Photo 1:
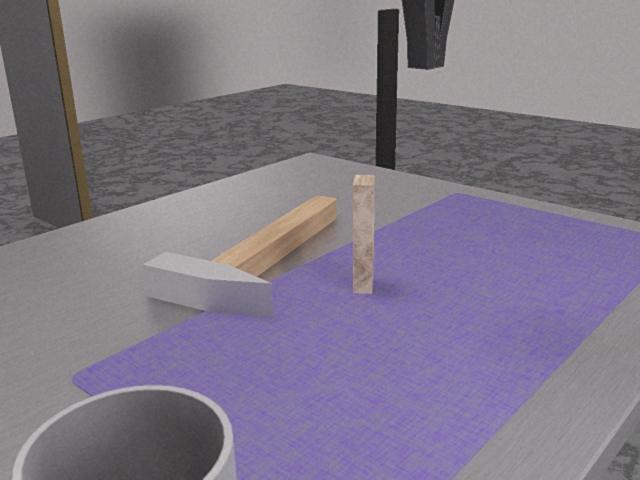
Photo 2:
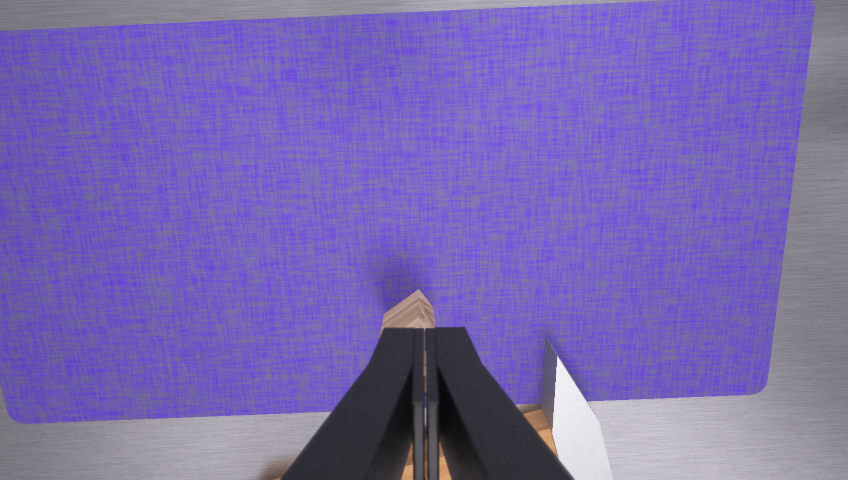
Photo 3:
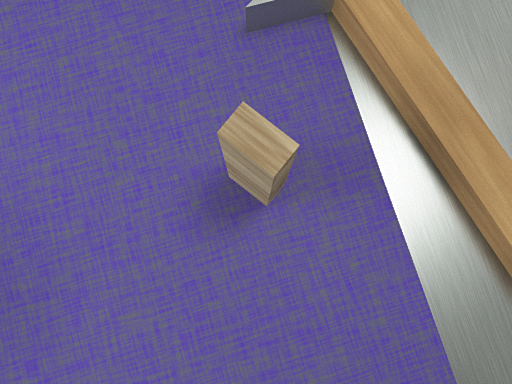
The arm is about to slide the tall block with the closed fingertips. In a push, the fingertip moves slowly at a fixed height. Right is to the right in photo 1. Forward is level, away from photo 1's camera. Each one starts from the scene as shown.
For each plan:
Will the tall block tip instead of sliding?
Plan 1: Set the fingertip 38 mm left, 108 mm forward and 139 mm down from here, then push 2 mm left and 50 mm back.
Yes.
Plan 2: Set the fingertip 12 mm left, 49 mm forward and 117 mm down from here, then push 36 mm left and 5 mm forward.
Yes.
